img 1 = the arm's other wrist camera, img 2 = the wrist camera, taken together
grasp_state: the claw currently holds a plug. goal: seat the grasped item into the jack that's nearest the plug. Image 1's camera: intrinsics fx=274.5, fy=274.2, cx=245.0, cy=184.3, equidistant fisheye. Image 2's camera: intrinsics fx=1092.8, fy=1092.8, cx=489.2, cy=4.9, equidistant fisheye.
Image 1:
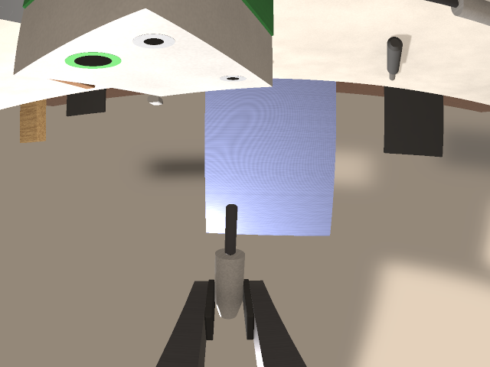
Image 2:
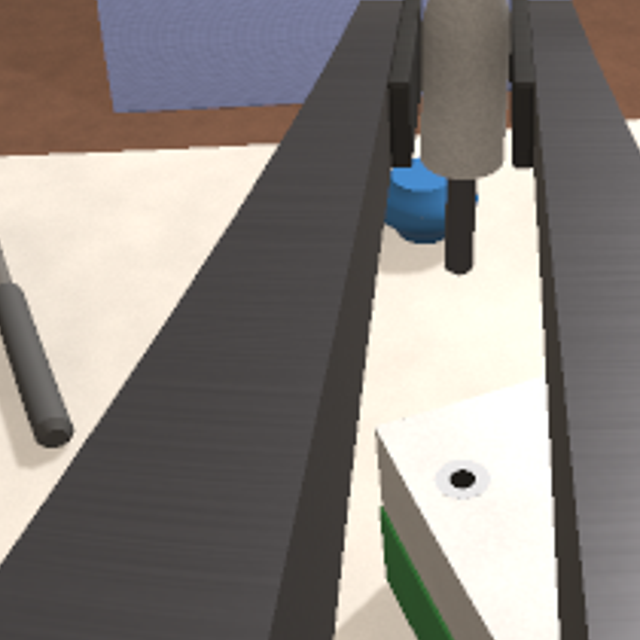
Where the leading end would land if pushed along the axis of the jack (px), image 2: (462, 477)

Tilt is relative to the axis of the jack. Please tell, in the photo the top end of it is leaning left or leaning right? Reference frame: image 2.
right

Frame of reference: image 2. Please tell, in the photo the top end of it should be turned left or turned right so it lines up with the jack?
left
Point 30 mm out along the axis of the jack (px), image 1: (232, 168)
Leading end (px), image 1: (231, 204)
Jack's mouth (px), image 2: (462, 479)
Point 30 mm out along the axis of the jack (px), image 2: (459, 340)
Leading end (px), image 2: (458, 269)
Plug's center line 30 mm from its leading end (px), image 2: (465, 75)
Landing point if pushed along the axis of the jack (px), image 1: (232, 78)
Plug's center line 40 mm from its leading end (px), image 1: (228, 304)
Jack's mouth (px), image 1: (232, 78)
